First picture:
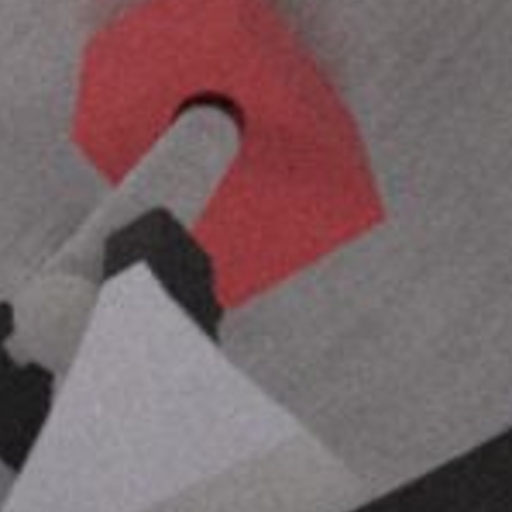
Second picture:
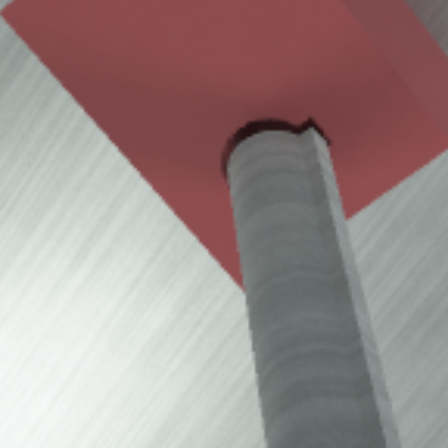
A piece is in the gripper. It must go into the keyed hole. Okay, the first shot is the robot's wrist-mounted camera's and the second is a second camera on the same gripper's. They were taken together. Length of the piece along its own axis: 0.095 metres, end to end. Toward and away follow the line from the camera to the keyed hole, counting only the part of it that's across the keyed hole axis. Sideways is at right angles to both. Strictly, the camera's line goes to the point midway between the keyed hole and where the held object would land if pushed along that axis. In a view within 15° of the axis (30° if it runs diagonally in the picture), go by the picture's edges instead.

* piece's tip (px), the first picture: [205, 139]
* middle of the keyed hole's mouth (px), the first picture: [208, 124]
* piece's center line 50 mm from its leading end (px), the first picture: [149, 215]
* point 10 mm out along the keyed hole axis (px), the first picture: [210, 149]
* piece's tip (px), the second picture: [272, 168]
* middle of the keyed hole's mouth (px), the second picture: [271, 165]
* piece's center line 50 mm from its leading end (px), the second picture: [315, 396]
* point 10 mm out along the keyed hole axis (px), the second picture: [262, 188]
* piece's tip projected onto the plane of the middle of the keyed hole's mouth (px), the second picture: [276, 159]
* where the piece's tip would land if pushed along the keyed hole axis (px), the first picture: [204, 129]

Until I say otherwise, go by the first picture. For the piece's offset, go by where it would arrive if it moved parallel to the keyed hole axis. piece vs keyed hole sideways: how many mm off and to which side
0.9 mm, left

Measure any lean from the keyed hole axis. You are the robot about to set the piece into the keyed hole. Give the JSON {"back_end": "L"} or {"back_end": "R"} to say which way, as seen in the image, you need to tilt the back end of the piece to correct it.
{"back_end": "R"}

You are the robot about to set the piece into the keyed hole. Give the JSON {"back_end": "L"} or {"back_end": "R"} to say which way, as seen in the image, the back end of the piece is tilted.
{"back_end": "L"}

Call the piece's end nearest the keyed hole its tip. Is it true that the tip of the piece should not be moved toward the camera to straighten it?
No

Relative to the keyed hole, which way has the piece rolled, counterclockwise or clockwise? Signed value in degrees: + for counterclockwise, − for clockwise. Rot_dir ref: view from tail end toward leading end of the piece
0

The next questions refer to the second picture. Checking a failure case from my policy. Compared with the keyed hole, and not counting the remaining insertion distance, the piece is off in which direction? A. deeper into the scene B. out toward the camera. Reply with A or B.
B

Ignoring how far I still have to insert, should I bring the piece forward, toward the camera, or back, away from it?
I should bring it back.
